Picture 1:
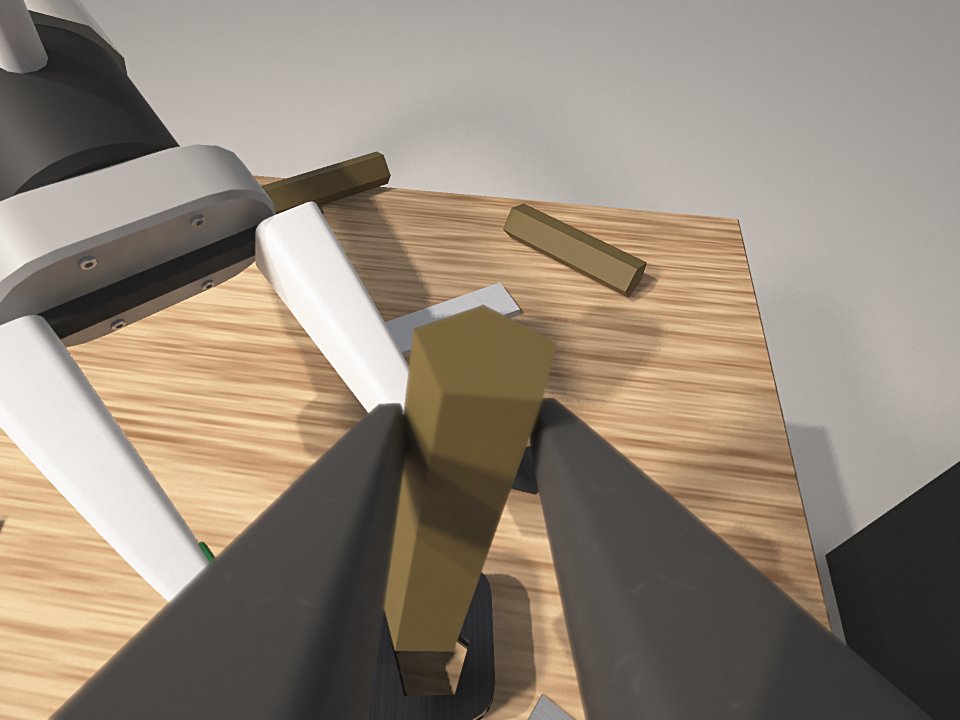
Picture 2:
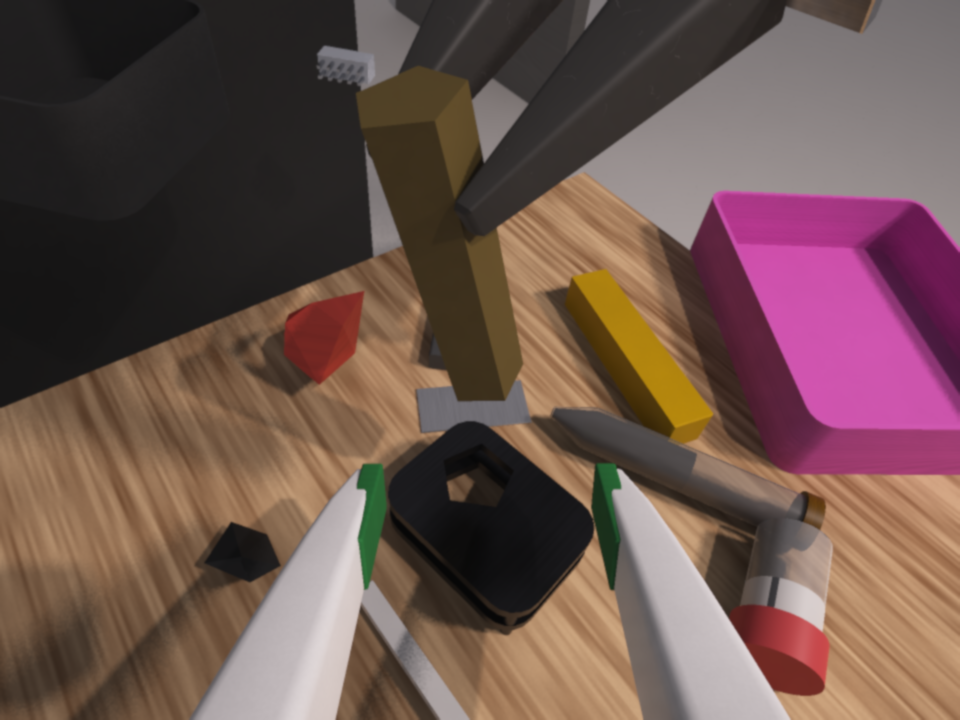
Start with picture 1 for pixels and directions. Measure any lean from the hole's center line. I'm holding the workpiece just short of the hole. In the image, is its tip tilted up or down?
Down

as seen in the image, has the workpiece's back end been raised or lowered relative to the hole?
it's been raised.

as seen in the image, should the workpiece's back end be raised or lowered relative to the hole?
it should be lowered.

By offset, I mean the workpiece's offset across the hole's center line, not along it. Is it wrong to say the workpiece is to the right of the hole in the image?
No

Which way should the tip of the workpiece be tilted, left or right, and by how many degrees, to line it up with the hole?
Right, 9.9 degrees
